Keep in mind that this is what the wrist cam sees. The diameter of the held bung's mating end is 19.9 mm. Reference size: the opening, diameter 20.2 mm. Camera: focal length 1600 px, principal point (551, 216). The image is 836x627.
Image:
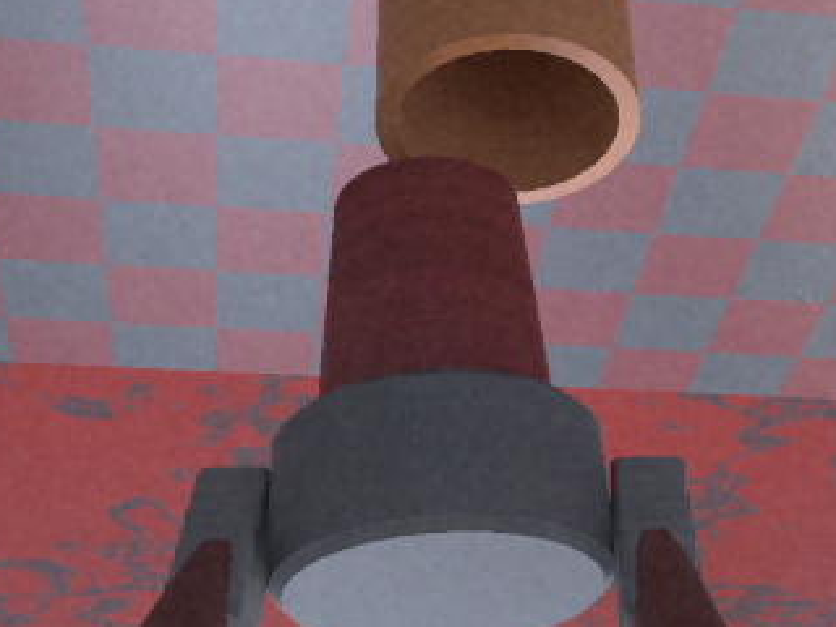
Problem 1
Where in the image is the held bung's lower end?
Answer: (427, 209)
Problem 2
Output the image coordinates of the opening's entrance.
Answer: (508, 125)
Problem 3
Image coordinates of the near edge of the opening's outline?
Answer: (509, 48)
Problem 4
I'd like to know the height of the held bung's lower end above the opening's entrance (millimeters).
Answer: 3.3 mm
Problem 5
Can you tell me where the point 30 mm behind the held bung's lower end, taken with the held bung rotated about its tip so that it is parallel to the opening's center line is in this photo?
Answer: (427, 503)
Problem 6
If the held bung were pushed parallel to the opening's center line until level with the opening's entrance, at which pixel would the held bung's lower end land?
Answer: (427, 181)
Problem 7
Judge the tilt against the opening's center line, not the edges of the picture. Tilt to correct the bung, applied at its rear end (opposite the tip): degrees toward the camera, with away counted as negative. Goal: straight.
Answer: 3°
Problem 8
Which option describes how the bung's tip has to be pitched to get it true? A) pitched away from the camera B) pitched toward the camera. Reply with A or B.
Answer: A
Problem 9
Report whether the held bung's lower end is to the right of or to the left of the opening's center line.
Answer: Left
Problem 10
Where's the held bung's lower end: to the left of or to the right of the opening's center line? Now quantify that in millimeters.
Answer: Left, 7.6 mm
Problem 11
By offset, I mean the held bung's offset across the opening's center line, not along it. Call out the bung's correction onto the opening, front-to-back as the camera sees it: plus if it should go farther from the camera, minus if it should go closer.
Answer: -8.0 mm
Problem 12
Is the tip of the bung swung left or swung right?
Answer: It's swung left.
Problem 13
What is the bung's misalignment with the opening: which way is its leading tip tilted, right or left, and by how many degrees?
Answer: Left, 2 degrees
